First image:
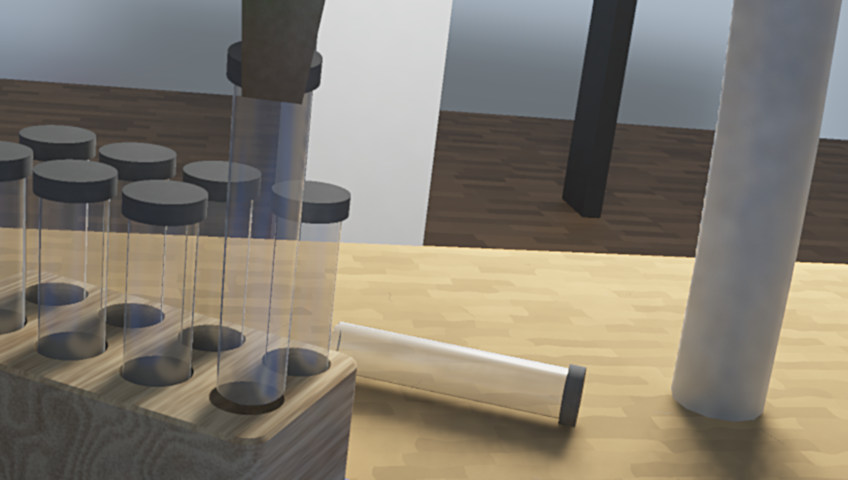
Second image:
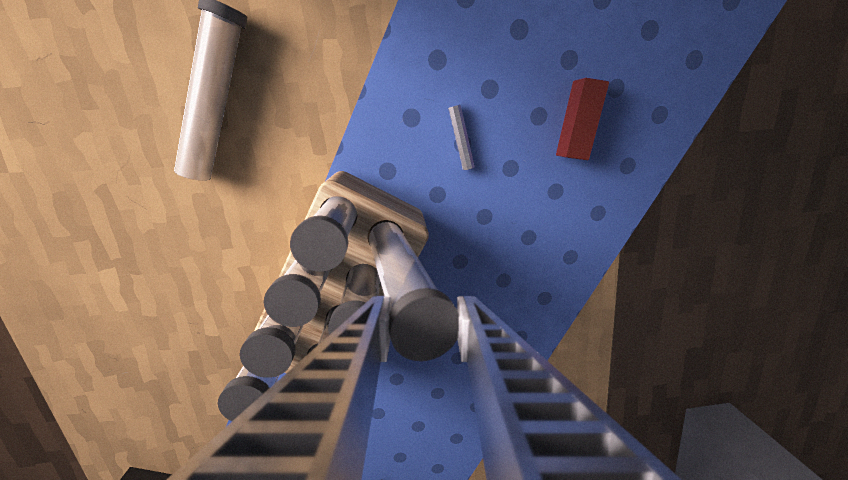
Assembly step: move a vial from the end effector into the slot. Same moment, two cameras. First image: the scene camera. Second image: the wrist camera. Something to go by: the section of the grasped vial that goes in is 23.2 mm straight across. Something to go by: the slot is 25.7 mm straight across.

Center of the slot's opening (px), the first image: (246, 397)
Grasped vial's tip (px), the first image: (250, 387)
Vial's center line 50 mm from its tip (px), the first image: (260, 258)
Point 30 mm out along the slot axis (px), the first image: (253, 316)
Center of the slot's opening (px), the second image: (386, 237)
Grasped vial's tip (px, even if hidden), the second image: (385, 238)
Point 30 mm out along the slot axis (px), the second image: (384, 252)
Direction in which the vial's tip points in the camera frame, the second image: [-0.23, -0.30, 0.92]
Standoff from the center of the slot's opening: 3.9 mm
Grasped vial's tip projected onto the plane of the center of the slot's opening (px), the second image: (385, 236)
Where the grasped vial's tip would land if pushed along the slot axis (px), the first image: (249, 397)

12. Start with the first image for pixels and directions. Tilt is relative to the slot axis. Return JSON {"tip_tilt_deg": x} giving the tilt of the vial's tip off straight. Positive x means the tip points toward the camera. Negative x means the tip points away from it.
{"tip_tilt_deg": -9}

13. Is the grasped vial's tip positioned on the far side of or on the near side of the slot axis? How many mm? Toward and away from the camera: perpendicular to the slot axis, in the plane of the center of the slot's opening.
Far side, 0.1 mm

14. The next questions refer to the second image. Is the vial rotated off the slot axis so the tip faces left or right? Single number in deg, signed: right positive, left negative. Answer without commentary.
-9

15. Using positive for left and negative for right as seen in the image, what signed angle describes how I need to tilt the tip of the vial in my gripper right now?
-9°

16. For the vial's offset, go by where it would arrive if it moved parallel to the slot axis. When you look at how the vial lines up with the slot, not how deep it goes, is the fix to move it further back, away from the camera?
Yes

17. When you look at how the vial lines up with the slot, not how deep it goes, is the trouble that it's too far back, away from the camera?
No
